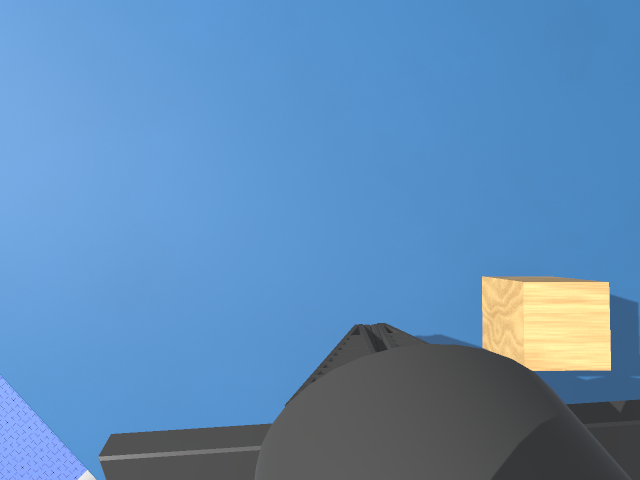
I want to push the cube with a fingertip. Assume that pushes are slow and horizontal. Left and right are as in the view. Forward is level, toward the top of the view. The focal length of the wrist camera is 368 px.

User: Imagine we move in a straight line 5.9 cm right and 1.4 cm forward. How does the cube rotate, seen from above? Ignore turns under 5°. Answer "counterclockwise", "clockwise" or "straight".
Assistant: clockwise

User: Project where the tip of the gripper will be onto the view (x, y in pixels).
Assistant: (546, 286)

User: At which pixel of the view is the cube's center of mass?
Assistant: (539, 318)

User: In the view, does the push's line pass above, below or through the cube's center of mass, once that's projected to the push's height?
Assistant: Above it

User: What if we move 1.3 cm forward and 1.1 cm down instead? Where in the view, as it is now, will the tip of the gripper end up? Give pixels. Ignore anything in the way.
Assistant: (364, 285)

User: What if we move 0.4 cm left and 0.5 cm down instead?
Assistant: (354, 326)
